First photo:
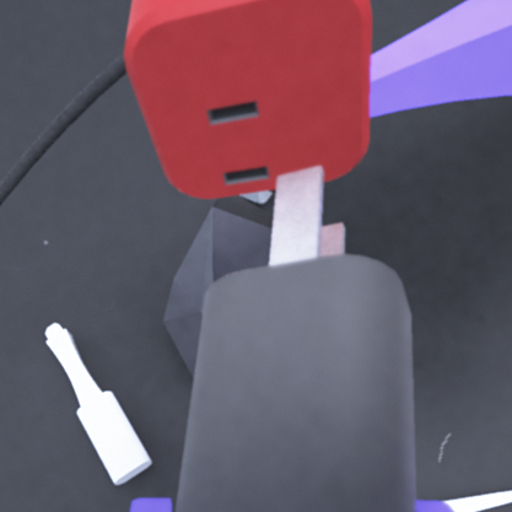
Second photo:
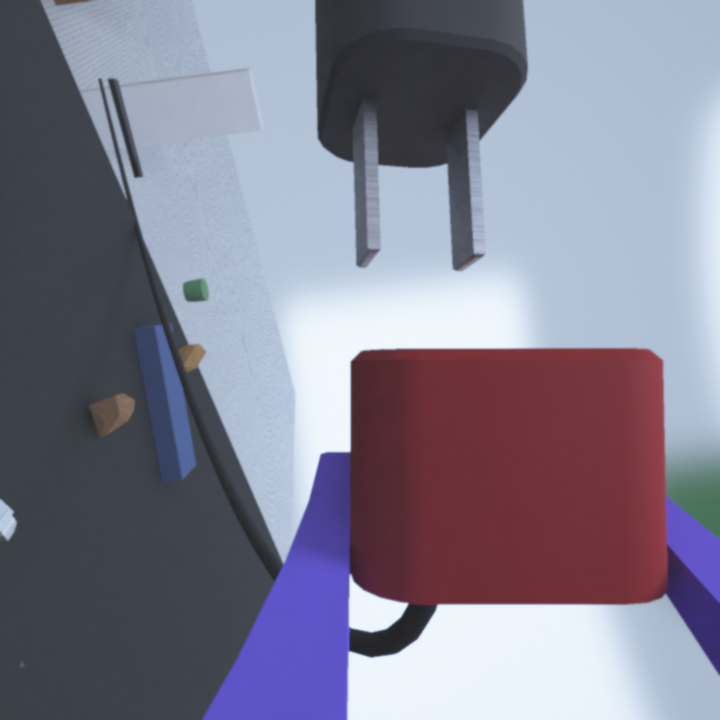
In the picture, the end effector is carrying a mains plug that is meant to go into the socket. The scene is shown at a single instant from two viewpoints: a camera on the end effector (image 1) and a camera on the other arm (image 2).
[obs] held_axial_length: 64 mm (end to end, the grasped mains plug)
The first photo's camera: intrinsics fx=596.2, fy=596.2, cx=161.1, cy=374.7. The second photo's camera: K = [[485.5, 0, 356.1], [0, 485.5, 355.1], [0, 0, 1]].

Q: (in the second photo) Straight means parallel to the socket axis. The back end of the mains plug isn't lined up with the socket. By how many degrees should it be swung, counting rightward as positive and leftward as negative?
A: +2°
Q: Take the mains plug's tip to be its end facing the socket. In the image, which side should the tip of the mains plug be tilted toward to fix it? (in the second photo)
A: Left
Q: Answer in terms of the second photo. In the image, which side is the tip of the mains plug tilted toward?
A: Right
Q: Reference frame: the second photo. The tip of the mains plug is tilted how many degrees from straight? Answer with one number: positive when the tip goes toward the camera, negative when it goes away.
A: +5°
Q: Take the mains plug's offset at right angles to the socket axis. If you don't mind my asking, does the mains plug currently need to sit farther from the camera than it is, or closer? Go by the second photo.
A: farther
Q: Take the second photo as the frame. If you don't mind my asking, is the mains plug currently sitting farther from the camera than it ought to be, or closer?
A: closer
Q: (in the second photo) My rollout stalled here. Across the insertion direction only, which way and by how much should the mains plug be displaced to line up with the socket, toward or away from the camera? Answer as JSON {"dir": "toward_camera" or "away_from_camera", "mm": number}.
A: {"dir": "away_from_camera", "mm": 11}
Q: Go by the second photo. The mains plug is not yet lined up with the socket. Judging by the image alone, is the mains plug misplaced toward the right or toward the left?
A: Toward the left
